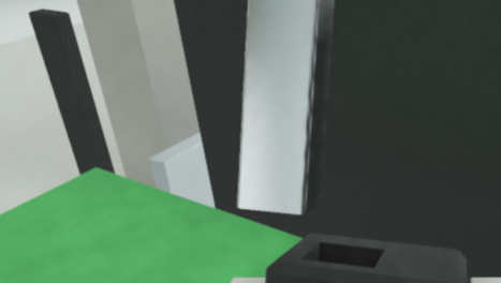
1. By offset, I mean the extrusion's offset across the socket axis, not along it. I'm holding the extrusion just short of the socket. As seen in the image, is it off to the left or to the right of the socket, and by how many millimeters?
To the left, 15 mm
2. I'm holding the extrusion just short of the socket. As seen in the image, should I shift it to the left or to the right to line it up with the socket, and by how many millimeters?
To the right, 15 mm
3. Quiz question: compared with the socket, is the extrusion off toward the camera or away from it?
Toward it
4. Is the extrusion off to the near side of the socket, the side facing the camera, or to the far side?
near
